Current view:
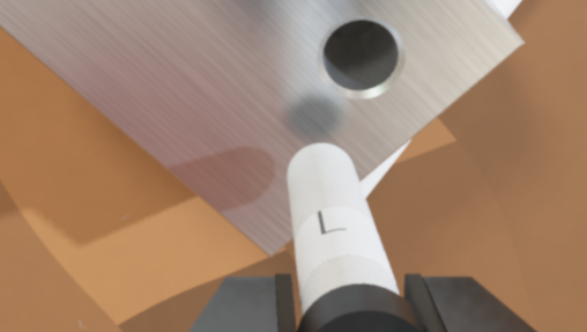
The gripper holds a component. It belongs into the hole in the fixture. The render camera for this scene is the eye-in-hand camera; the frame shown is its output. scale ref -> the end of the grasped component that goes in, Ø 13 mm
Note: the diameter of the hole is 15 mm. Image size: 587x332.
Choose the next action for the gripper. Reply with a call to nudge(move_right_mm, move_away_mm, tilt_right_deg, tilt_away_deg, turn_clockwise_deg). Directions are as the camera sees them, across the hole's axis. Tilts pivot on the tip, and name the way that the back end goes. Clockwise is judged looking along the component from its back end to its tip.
nudge(11.8, -17.2, -3, 10, 0)
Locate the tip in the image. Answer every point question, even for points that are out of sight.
(320, 174)
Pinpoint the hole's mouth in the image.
(361, 58)
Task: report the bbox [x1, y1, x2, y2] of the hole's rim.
[323, 22, 399, 93]
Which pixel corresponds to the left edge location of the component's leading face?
(290, 180)
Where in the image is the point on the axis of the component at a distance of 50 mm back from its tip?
(346, 284)
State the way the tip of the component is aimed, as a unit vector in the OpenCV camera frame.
[0.00, -0.24, 0.97]
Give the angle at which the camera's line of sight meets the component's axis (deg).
18°
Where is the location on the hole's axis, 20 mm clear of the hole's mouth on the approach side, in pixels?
(372, 98)
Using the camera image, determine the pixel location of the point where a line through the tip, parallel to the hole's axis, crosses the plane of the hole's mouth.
(317, 145)
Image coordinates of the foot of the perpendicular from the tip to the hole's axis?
(367, 82)
